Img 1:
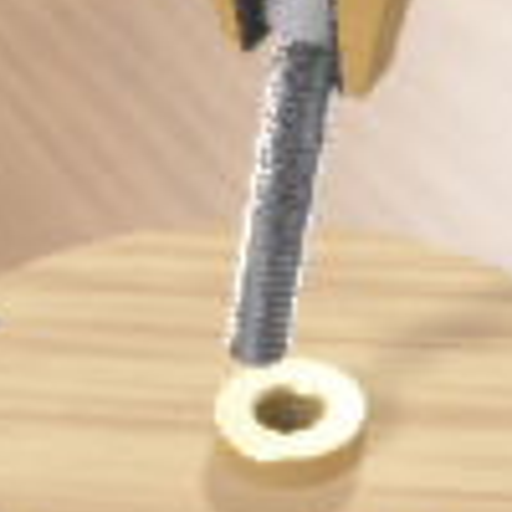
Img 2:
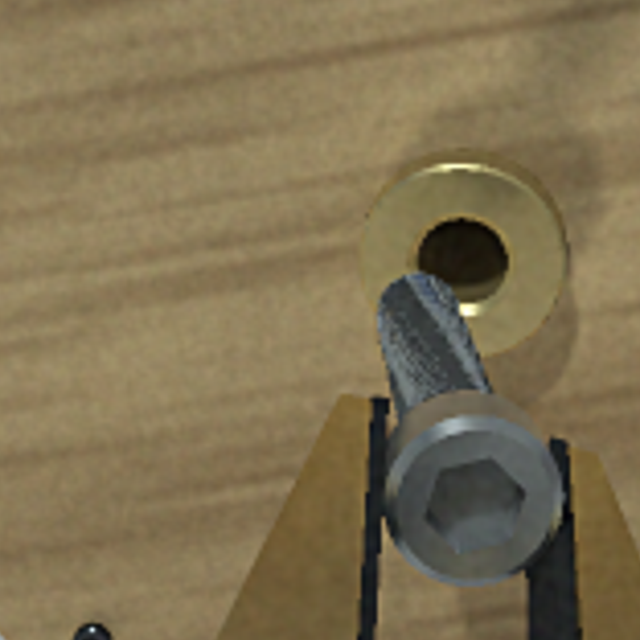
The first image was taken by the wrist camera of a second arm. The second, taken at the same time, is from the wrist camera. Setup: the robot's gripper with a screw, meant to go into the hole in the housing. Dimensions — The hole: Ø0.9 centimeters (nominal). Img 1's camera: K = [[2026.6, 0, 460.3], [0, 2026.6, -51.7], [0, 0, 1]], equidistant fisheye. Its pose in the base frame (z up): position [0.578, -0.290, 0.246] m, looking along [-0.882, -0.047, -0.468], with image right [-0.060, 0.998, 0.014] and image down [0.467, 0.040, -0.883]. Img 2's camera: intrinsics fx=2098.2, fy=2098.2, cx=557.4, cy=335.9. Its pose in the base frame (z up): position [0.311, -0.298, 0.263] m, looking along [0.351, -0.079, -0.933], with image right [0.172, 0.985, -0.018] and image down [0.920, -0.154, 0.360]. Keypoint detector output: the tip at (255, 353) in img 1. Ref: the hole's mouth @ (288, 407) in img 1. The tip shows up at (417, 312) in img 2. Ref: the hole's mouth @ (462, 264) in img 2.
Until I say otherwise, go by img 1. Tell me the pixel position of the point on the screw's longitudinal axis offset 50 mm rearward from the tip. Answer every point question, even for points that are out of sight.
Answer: (315, 10)
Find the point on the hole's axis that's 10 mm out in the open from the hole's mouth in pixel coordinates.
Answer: (285, 349)
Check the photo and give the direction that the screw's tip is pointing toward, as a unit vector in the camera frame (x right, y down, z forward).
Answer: [-0.19, 0.90, 0.39]
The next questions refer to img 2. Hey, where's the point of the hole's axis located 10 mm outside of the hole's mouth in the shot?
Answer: (455, 299)
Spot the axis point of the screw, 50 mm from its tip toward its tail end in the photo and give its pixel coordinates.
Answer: (466, 478)
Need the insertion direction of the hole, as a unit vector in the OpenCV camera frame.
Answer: [0.02, -0.36, 0.93]
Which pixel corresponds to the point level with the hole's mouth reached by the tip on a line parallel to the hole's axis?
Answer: (425, 277)
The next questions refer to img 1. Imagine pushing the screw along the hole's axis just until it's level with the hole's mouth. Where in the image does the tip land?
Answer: (259, 409)
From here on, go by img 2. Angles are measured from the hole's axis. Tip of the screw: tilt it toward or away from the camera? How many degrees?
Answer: Toward, 8°
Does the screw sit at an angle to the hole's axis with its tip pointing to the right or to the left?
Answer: Left
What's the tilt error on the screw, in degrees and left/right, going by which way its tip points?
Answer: 7° left
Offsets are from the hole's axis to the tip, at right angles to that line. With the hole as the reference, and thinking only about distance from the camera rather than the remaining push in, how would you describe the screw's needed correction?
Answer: Closer to the camera
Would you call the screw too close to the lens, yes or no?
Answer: No
